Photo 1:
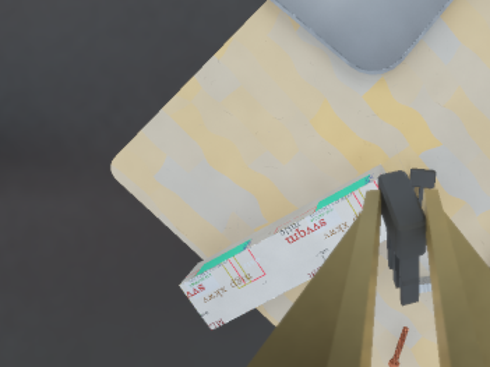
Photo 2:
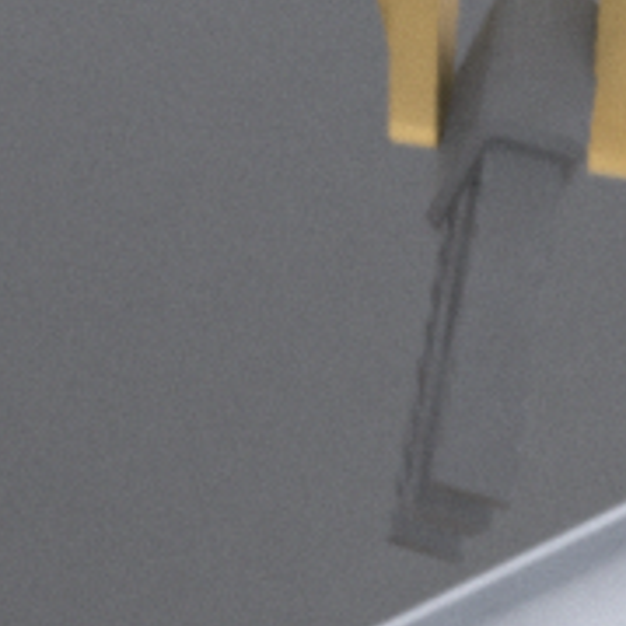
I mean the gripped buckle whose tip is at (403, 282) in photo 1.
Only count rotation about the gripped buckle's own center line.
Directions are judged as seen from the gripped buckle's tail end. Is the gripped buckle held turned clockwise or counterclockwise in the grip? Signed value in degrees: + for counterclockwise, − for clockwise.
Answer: 16
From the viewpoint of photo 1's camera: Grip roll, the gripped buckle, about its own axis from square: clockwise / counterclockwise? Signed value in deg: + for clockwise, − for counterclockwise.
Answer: -16
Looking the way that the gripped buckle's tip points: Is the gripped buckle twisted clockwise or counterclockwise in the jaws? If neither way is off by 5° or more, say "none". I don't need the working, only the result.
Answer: Counterclockwise
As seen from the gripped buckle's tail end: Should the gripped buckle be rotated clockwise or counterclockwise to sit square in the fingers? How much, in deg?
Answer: Clockwise, 16°
